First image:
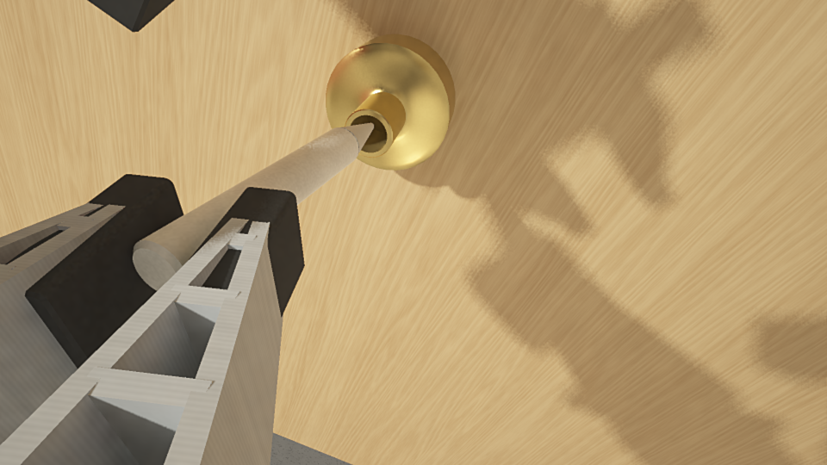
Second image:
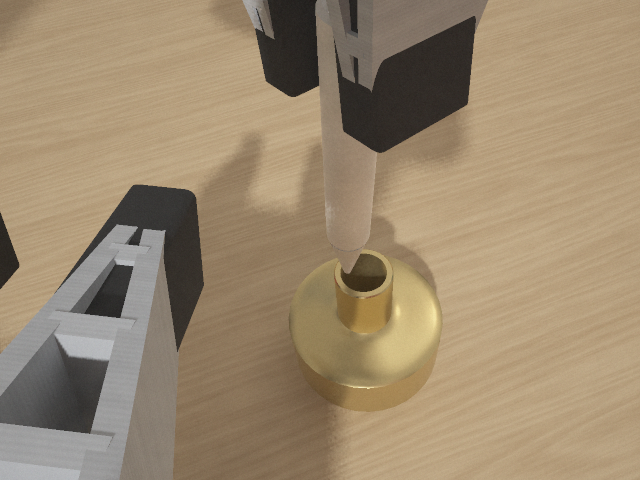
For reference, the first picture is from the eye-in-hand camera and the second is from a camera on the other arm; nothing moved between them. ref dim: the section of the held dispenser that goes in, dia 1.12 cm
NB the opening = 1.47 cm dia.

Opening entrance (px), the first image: [368, 134]
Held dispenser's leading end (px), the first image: [371, 126]
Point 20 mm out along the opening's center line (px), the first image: [350, 155]
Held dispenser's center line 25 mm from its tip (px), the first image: [338, 148]
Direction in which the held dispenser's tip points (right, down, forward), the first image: [0.32, -0.49, 0.81]
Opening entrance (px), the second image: [363, 272]
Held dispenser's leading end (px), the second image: [347, 270]
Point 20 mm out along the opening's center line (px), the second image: [362, 232]
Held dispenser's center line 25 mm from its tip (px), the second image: [348, 228]
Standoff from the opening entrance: 3 mm
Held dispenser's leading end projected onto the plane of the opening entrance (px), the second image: [347, 276]
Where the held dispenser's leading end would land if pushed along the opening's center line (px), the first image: [373, 123]
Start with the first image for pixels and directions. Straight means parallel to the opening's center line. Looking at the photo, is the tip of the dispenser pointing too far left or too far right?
It's pointing too far right.
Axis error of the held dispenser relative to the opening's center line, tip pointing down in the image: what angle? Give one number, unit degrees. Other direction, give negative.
+3.2
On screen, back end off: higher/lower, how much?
Higher, 3.2°
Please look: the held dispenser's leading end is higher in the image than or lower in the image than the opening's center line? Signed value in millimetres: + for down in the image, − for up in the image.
-5
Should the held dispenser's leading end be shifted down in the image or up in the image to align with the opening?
Down
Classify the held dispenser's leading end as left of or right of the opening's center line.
Right
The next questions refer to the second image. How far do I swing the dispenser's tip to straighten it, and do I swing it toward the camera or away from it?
7.6°, toward the camera
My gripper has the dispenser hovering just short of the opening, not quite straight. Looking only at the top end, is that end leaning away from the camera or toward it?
Toward the camera.
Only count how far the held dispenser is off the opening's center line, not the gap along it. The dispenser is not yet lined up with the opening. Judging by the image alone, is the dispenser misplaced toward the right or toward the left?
Toward the left
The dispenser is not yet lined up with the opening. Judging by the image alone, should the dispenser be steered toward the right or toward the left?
Toward the right
